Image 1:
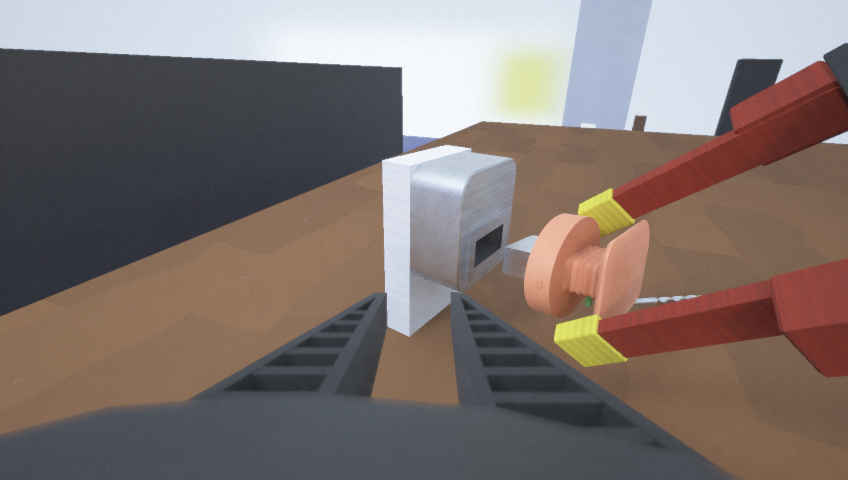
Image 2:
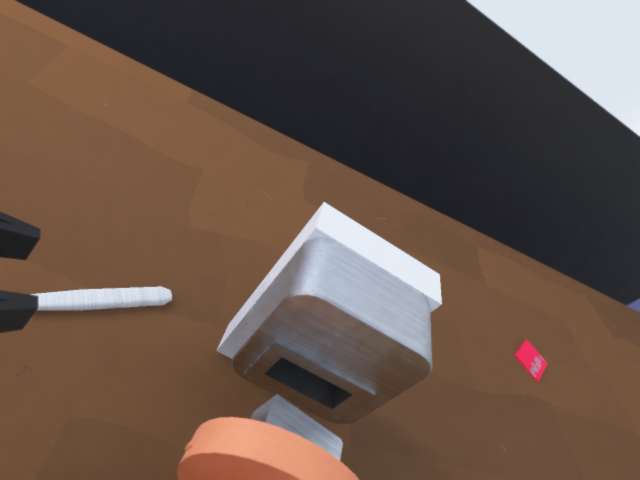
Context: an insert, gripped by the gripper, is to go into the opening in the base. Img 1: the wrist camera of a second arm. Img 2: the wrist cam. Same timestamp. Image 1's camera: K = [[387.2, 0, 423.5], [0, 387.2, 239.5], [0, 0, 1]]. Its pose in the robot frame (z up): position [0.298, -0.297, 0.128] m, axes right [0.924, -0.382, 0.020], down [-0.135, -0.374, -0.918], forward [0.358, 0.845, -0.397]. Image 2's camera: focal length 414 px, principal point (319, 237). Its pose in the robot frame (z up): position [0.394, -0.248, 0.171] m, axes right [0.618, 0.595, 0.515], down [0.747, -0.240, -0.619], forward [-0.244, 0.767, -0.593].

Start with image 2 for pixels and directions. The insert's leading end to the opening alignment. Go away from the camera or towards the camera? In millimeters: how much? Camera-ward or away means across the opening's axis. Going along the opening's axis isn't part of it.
0.2 mm towards
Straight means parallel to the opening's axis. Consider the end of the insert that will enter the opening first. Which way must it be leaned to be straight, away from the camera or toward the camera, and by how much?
Toward the camera, 7°
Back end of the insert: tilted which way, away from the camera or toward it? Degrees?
Toward the camera, 7°
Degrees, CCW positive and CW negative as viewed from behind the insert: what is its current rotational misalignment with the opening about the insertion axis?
-6°
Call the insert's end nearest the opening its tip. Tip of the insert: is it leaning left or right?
Right.
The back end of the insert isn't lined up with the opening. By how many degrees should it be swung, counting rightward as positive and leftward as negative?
+2°
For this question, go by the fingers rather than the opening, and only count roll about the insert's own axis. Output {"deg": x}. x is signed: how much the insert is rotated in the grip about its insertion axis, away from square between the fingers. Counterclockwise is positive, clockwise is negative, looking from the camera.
{"deg": -32}
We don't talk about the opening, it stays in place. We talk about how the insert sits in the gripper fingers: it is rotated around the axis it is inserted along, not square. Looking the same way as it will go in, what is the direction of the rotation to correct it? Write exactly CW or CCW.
CCW
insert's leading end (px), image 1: (517, 253)
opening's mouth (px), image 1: (489, 244)
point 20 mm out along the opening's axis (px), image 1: (528, 255)
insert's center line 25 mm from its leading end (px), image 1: (570, 265)
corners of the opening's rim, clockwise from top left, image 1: (476, 241), (503, 223), (500, 247), (473, 268)
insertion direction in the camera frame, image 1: [-0.81, -0.25, 0.53]
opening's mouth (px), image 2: (308, 384)
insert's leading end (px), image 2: (298, 423)
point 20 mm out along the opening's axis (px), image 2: (295, 440)
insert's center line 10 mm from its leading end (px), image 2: (290, 452)
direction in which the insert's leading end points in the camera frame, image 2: [0.20, -0.49, 0.85]
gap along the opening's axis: 14.5 mm
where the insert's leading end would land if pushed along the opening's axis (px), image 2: (307, 384)
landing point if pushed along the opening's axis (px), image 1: (489, 245)
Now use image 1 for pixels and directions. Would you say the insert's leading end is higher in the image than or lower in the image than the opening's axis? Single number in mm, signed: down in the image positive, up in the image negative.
0.2
